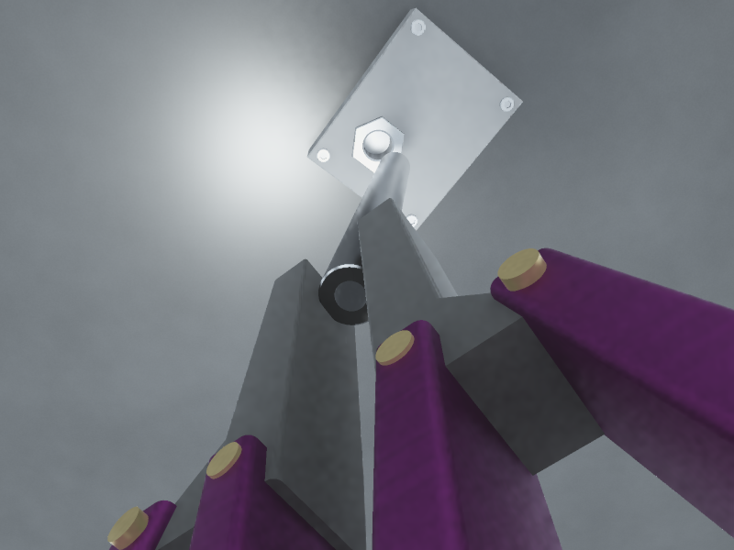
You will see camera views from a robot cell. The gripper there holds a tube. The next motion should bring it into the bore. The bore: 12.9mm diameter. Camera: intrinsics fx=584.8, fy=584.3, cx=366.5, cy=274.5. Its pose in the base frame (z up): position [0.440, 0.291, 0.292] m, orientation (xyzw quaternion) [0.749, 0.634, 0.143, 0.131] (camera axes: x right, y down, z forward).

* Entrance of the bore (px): [378, 146]
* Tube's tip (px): [394, 167]
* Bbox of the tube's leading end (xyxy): [379, 151, 410, 182]
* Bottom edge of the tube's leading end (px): [394, 182]
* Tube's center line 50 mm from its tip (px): [385, 195]
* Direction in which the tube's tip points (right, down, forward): [0.11, -0.35, 0.93]
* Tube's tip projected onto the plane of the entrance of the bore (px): [388, 152]
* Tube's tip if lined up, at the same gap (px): [383, 160]
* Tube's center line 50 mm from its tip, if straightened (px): [408, 199]

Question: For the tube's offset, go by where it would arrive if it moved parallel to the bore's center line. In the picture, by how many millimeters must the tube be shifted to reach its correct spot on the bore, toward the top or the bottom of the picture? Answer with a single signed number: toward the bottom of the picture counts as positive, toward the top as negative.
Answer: -3.0 mm

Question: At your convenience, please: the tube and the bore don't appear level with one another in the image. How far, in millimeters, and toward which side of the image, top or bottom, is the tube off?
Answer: Toward the bottom, 3.0 mm

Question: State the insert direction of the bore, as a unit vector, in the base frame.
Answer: [0.00, 0.00, -1.00]

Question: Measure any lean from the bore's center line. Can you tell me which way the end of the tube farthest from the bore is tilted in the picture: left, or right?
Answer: Left

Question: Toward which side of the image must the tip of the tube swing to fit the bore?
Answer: Left

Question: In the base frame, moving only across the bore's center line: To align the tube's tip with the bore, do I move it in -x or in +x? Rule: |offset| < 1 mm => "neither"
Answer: -x

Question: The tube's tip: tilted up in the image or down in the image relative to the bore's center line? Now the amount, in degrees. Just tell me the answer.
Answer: Down, 1.5°

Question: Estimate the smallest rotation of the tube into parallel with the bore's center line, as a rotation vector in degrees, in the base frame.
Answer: [-8, 3, 0]
